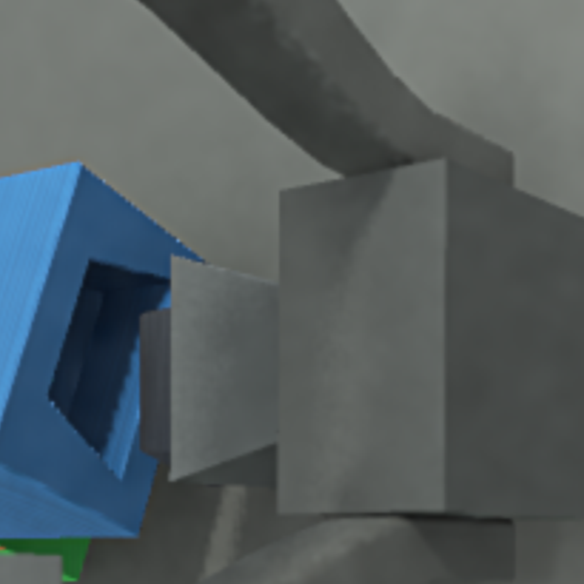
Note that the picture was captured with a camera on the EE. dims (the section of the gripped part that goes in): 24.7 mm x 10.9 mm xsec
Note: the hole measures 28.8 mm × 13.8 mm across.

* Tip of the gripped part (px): [171, 388]
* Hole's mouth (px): [110, 353]
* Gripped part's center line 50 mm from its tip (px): [498, 357]

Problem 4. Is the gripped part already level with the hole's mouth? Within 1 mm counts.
No
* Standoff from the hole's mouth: 8.1 mm
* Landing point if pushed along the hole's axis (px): [125, 392]

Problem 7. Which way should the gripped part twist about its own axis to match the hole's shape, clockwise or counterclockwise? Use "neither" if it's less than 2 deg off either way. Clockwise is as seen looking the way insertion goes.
Clockwise

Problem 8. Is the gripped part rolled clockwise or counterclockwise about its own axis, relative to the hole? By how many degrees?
Counterclockwise, 20 deg

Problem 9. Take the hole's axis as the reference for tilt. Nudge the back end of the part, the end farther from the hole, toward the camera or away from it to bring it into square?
Away from it

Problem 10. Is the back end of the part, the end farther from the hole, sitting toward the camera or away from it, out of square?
Toward the camera

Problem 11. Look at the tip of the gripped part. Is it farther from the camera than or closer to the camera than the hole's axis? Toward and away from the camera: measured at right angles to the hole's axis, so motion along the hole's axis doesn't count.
Farther

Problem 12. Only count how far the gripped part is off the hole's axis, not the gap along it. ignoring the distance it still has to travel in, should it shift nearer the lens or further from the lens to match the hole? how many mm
nearer the lens, 1.5 mm
